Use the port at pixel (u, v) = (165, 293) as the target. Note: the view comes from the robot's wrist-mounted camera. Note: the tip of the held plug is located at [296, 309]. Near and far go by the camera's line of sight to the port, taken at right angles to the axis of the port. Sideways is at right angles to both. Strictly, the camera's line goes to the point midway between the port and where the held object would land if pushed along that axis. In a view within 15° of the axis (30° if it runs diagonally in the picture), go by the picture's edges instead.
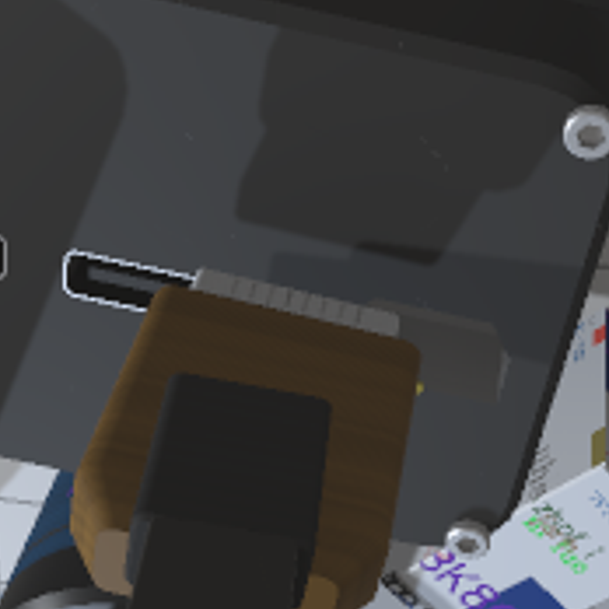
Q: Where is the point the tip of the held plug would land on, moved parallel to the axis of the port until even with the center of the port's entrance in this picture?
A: [303, 284]
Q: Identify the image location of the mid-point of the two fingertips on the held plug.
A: [231, 493]
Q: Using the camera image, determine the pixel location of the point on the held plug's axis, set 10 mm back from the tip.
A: [280, 362]
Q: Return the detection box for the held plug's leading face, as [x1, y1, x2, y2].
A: [192, 265, 401, 352]
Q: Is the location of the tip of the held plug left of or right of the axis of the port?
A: right
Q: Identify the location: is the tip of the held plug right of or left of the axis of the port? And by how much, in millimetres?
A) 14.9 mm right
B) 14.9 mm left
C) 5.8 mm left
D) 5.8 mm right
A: A
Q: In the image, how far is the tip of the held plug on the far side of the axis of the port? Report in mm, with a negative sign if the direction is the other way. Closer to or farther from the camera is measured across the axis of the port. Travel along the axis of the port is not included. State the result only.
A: -8.2
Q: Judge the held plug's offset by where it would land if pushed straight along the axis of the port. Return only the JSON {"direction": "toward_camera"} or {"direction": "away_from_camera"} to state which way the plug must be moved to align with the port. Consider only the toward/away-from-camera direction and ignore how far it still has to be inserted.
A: {"direction": "away_from_camera"}
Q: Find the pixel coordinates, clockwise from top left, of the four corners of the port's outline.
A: [68, 251], [267, 295], [261, 334], [65, 291]
